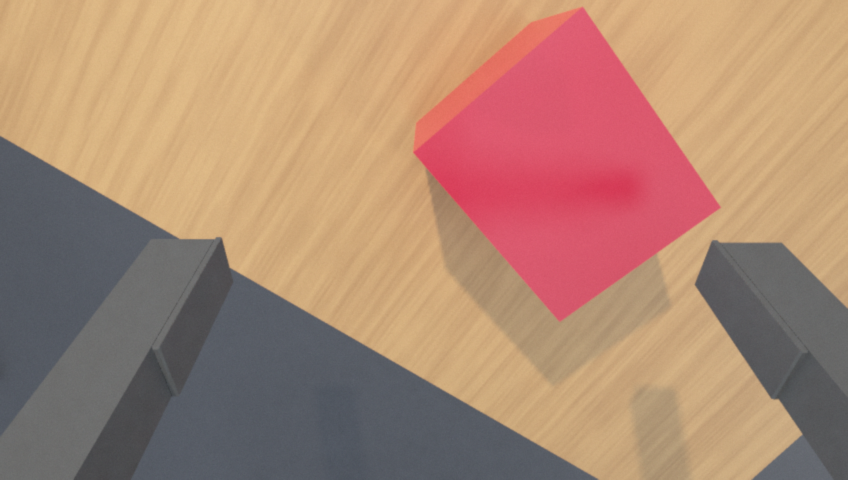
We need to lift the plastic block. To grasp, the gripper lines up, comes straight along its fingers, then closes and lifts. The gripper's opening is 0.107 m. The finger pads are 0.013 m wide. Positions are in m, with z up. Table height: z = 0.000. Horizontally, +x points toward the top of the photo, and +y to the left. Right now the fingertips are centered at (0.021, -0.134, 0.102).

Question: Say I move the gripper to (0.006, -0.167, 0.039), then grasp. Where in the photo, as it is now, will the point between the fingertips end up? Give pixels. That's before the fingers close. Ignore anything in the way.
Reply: (545, 235)

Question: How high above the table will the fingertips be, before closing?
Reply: 0.039 m

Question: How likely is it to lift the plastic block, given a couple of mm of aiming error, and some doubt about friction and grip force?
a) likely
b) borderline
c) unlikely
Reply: c
